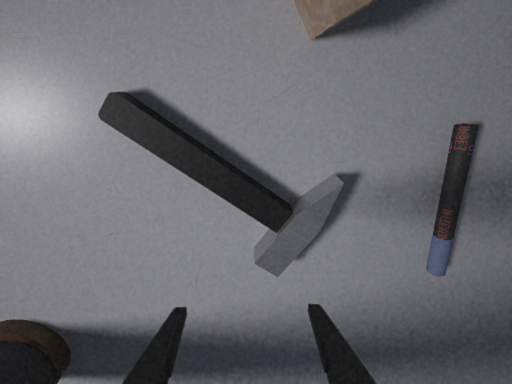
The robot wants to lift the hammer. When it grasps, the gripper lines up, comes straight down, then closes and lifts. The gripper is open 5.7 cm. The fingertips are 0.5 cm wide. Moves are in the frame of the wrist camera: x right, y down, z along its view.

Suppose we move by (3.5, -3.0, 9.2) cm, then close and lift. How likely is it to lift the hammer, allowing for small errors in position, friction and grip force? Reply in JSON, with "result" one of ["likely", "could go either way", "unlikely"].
{"result": "could go either way"}

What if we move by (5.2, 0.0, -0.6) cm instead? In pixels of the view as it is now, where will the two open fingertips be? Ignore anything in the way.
(299, 315) and (423, 312)

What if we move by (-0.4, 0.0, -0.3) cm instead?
(177, 313) and (301, 310)

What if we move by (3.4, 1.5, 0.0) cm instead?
(258, 341) and (378, 338)

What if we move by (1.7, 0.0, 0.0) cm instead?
(223, 309) and (343, 307)

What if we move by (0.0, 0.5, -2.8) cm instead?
(167, 357) and (322, 353)

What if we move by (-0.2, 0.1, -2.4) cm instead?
(165, 340) and (313, 336)

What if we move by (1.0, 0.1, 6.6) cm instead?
(224, 270) and (303, 269)
